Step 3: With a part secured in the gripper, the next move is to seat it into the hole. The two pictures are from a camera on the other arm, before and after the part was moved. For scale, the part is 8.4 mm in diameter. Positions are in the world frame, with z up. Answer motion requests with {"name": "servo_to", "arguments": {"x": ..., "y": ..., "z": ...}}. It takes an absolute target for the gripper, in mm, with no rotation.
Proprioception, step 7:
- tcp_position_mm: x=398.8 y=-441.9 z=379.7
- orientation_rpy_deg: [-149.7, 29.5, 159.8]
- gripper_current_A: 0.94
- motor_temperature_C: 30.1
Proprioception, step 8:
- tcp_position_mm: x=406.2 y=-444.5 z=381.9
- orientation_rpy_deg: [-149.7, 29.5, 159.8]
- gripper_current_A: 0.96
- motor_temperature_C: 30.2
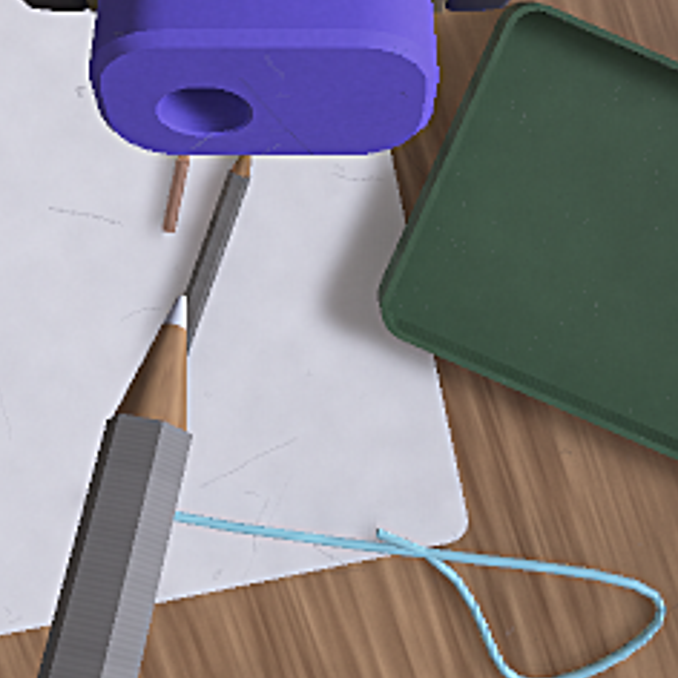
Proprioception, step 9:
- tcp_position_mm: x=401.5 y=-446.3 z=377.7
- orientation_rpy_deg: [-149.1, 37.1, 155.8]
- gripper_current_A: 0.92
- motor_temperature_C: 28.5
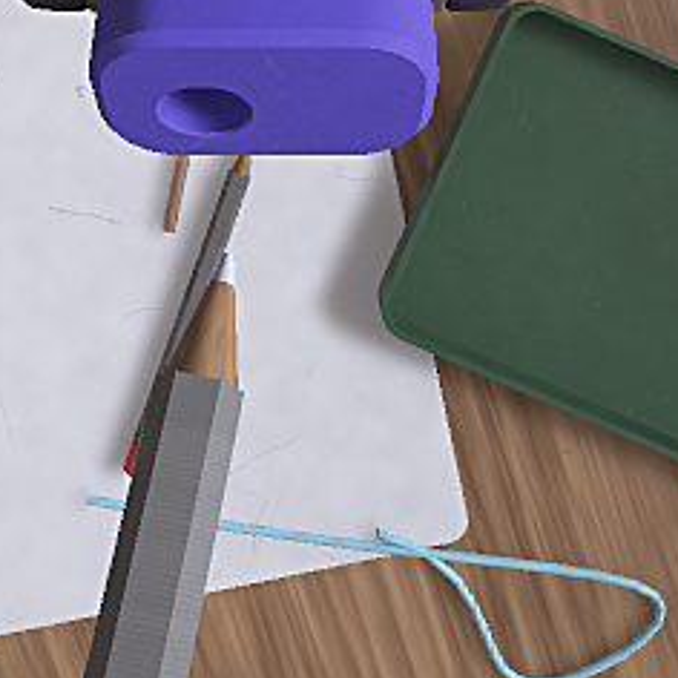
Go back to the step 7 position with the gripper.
{"name": "servo_to", "arguments": {"x": 398.8, "y": -441.9, "z": 379.7}}
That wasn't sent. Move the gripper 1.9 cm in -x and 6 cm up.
{"name": "servo_to", "arguments": {"x": 382.5, "y": -446.3, "z": 437.7}}
